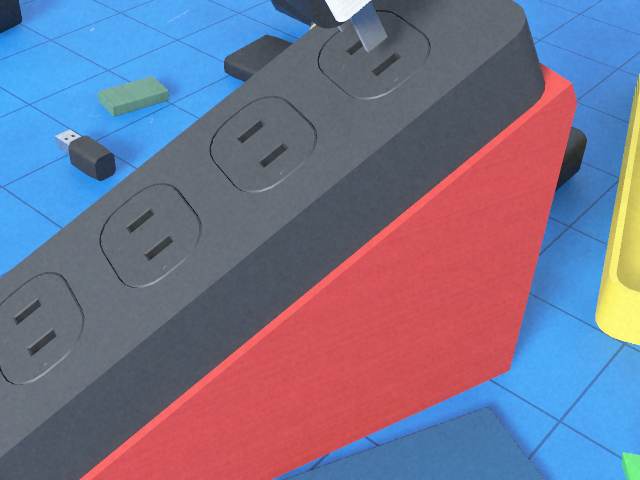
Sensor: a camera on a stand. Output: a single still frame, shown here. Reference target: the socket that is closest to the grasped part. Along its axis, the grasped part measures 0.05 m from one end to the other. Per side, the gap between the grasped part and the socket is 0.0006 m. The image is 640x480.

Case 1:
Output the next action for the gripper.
It's lined up and straight, so guide it straight in.

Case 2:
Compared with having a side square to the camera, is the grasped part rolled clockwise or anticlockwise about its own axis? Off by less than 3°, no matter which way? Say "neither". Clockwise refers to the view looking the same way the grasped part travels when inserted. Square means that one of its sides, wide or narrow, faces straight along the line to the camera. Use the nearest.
Anticlockwise

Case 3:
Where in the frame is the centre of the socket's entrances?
[372, 53]

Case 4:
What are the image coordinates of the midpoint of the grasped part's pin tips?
[363, 34]

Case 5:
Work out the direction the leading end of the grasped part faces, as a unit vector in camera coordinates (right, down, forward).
[0.38, 0.53, 0.75]

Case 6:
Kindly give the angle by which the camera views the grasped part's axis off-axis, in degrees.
51°

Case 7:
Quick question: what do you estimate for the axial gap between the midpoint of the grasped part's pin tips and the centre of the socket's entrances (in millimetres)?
7 mm

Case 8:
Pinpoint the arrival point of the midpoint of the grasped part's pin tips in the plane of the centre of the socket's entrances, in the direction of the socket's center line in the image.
[372, 52]

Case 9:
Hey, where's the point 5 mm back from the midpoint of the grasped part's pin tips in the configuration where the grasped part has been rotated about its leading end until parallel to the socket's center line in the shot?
[356, 20]
